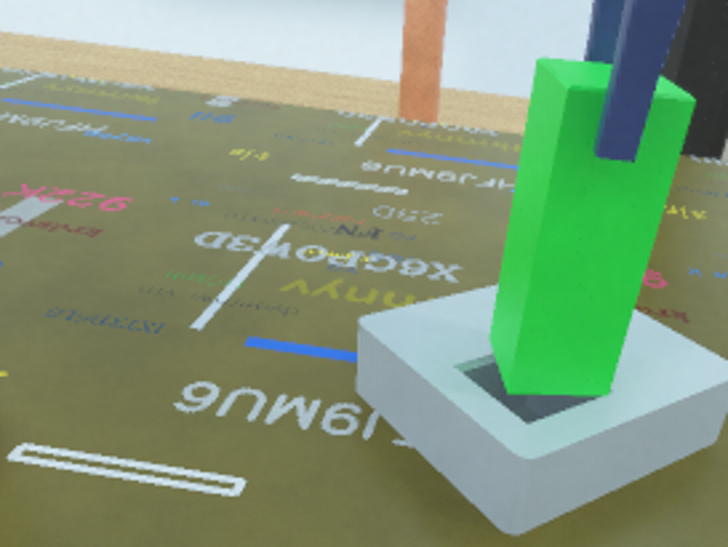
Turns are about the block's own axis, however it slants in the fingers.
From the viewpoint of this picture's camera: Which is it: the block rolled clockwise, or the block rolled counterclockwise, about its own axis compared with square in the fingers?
counterclockwise
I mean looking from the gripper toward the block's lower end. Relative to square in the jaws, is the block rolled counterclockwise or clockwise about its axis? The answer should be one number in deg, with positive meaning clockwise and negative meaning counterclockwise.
-9
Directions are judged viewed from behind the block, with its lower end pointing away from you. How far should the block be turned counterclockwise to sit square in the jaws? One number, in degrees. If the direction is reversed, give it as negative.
-9
